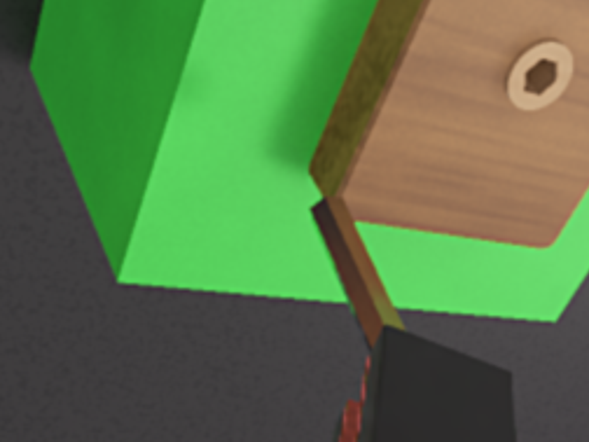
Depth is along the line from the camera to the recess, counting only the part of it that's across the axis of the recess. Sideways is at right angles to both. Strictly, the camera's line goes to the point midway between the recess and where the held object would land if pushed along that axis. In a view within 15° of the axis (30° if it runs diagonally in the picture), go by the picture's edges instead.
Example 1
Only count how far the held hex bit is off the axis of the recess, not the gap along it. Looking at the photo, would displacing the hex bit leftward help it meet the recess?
No

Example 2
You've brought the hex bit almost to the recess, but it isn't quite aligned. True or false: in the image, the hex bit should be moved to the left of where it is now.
False

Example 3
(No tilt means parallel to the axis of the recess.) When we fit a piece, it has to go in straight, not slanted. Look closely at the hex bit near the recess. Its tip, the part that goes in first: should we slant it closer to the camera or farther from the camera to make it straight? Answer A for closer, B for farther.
B

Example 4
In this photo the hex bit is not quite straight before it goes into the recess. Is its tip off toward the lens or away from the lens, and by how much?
Toward the lens, 4°

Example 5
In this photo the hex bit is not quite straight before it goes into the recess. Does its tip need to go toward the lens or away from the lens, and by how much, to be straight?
Away from the lens, 4°

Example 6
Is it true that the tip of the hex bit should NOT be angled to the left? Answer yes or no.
no

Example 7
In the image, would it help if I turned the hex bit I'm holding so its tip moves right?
No
